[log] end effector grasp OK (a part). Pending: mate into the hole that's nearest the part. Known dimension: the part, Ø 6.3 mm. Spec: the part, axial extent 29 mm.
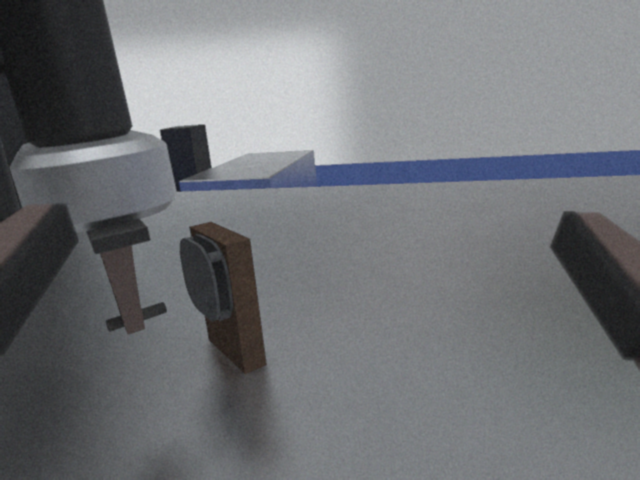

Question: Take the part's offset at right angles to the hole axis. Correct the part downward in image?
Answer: Yes
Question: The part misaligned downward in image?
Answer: No
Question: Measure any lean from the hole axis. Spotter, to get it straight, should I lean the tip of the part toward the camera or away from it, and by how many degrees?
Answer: Toward the camera, 7.0°
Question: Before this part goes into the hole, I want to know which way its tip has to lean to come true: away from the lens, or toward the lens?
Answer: Toward the lens
